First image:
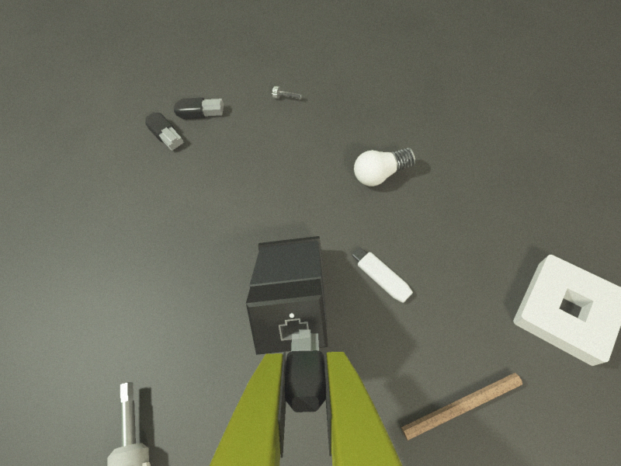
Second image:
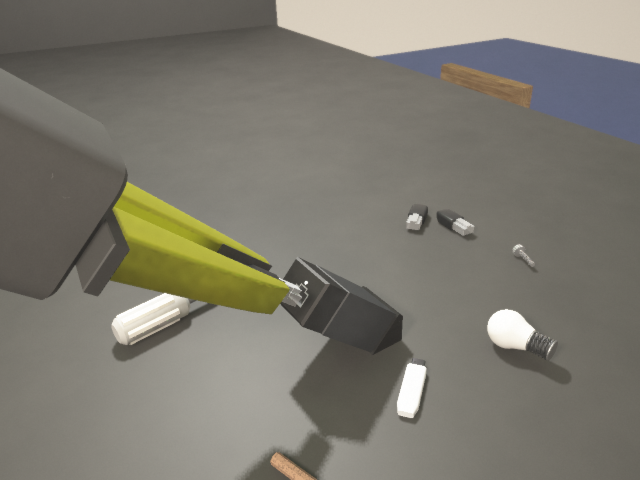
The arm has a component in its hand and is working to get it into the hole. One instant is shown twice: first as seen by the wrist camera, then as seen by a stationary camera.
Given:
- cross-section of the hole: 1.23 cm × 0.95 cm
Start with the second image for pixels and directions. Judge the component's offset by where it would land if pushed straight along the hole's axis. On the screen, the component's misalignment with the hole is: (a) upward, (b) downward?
(b) downward
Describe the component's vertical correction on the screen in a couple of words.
Move it up
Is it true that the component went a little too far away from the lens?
No
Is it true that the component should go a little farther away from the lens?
Yes
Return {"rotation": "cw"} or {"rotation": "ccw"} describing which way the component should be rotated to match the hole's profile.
{"rotation": "ccw"}
